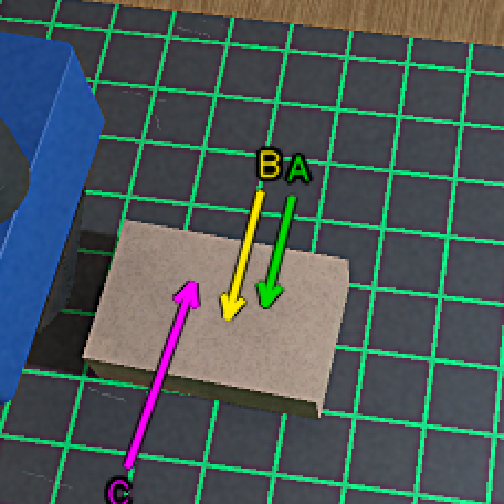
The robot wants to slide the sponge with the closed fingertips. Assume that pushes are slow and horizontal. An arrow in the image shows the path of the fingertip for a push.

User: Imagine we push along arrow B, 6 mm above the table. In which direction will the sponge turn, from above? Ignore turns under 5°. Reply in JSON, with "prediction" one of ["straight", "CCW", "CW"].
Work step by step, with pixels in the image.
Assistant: The push goes from (260, 193) to (228, 316).
In the image, it goes mostly down.
The center of mass is at (221, 319). Projected to the push's height, it's at (224, 326).
The push's line passes through the center of mass.
Pushing down, through the center of mass, slides it with almost no turn.
Answer: {"prediction": "straight"}
